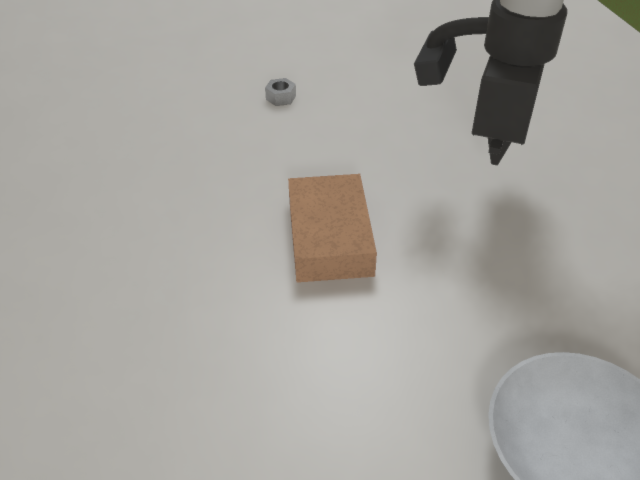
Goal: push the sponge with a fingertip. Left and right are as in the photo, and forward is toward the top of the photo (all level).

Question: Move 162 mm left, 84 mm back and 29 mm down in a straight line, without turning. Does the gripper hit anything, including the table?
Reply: Yes.
